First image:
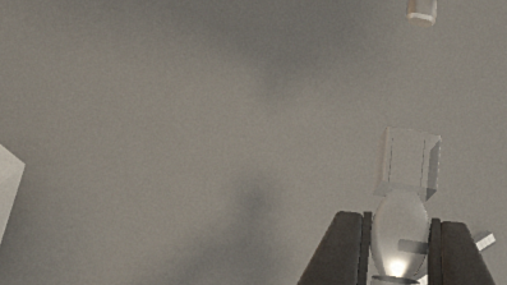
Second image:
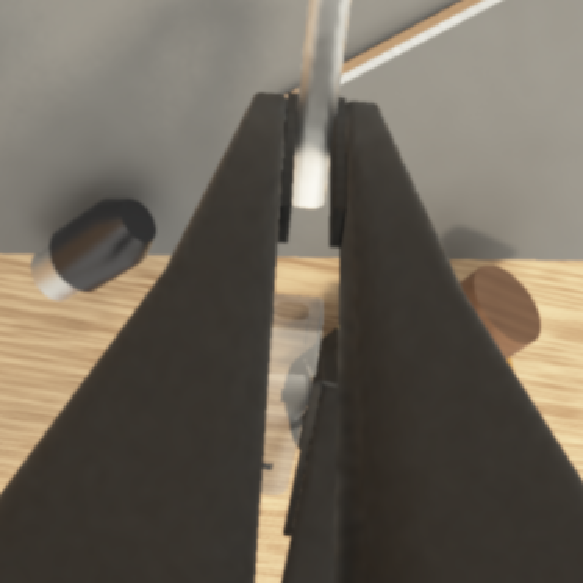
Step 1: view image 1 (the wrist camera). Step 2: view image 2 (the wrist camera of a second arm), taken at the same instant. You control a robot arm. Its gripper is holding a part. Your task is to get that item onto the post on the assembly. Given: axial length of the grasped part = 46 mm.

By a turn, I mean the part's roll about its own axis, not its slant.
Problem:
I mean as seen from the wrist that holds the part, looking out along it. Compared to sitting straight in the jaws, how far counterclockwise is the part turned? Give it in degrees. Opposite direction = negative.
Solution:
-10.4
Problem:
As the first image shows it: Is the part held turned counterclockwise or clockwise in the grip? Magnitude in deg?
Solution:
clockwise, 10.4°
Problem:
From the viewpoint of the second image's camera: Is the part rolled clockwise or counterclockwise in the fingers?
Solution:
counterclockwise
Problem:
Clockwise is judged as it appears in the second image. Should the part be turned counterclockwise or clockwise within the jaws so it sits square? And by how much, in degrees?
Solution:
clockwise, 10.4°
